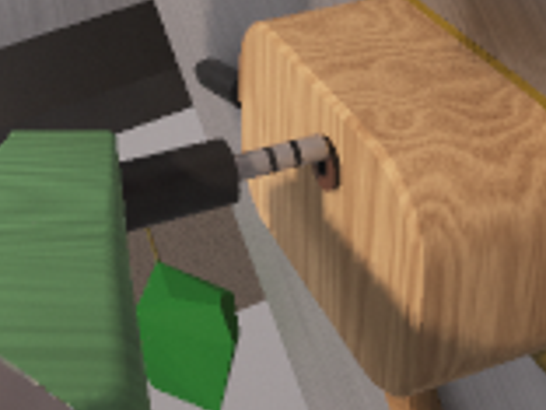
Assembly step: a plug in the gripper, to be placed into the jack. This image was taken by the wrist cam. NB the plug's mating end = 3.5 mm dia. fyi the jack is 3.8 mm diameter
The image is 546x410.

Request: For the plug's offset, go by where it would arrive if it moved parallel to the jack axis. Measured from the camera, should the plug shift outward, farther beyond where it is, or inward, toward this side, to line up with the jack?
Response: Outward
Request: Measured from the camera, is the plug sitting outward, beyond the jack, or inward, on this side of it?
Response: Inward
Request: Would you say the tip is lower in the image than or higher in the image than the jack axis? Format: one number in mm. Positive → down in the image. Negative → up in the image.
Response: -2
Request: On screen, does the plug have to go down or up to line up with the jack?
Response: Down
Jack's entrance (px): (321, 163)
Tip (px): (324, 145)
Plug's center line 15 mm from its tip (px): (220, 172)
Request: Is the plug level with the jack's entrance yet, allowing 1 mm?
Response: Yes
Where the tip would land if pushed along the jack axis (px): (325, 145)
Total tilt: 0 degrees
